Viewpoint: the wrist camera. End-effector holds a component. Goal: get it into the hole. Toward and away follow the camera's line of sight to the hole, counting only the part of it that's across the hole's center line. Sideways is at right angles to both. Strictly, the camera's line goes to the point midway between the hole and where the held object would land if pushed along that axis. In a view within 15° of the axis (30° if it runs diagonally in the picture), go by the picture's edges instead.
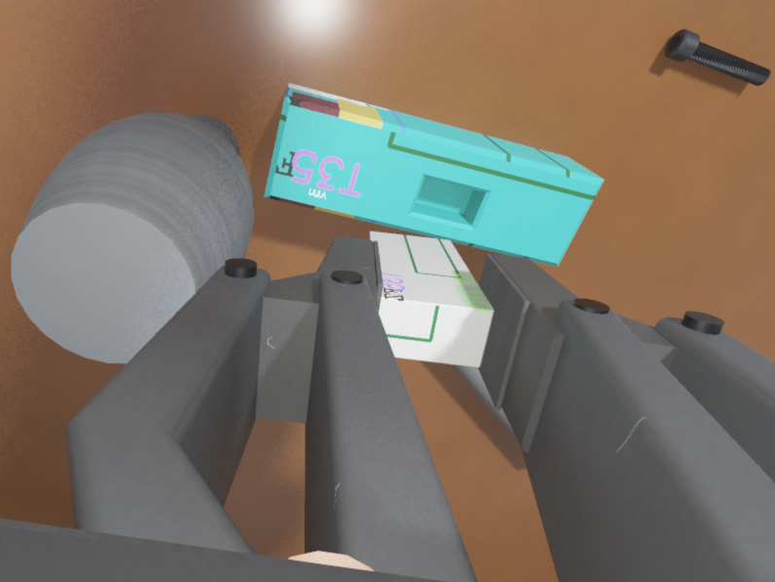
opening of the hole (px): (449, 203)
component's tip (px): (406, 256)
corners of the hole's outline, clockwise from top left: (425, 178), (487, 193), (472, 227), (412, 212)
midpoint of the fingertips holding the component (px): (423, 292)
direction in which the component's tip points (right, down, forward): [0.08, -0.37, 0.92]
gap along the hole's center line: 43.2 mm
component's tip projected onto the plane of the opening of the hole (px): (387, 204)

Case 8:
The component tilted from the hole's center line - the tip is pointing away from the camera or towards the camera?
away

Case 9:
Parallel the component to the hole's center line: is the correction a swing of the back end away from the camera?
yes

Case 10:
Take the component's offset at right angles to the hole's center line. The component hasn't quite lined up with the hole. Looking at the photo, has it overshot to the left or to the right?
It has overshot to the left.

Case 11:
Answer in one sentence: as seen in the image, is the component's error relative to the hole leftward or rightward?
Its error is leftward.

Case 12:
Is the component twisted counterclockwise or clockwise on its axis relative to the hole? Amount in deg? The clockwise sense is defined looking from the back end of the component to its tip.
8.8 deg counterclockwise

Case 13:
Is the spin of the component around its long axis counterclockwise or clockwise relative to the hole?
counterclockwise
